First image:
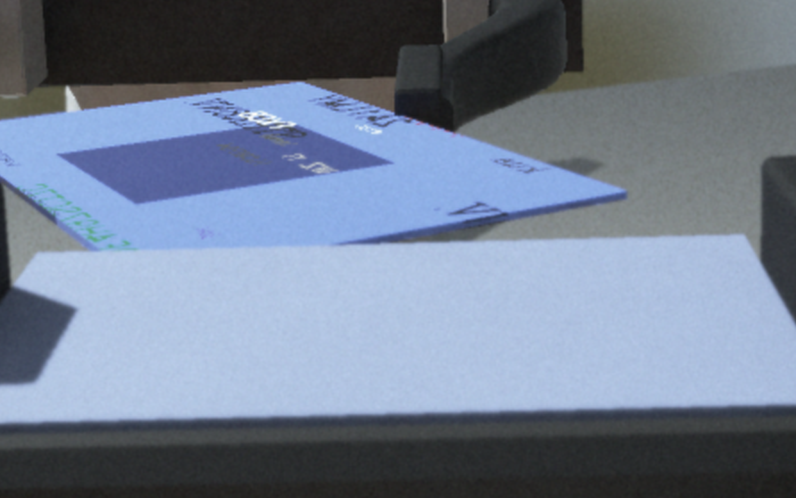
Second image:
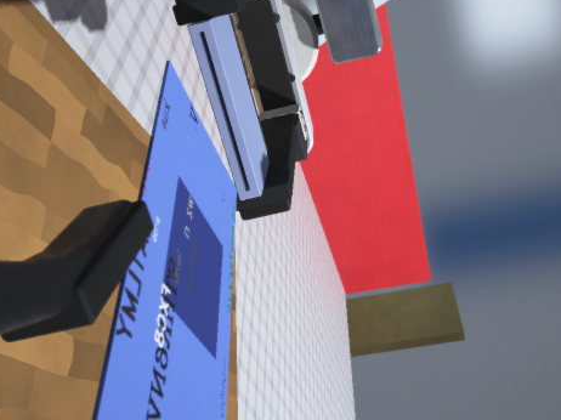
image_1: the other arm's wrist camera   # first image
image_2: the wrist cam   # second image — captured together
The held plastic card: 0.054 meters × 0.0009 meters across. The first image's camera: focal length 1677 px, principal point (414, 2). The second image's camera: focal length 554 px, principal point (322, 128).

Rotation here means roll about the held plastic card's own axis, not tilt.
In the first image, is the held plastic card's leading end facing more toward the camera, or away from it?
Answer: Toward
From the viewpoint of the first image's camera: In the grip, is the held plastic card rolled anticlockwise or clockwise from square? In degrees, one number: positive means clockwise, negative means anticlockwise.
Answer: -1
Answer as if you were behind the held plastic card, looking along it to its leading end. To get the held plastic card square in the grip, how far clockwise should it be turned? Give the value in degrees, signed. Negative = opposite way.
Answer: -1
